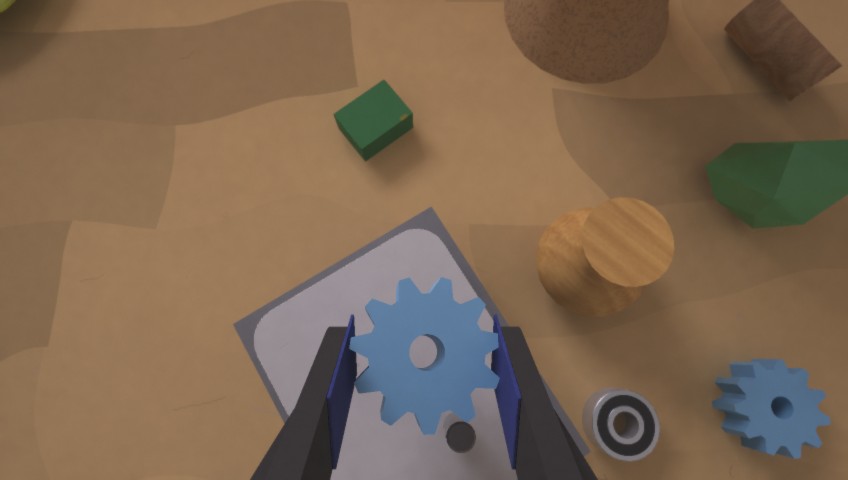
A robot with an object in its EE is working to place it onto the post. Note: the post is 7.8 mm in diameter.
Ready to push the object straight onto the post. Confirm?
No. Tilt the object's tail end 6° left, pivoting on its leading end. Move the object 10.4 mm right and 21.8 mm down in the image. Then guide it straight on.
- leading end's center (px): (421, 351)
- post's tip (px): (461, 437)
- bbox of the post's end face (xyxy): [448, 424, 473, 451]
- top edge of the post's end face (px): (460, 424)
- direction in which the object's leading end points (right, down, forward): [-0.10, 0.21, 0.97]
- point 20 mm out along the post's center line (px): (468, 452)
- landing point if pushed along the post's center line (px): (421, 351)
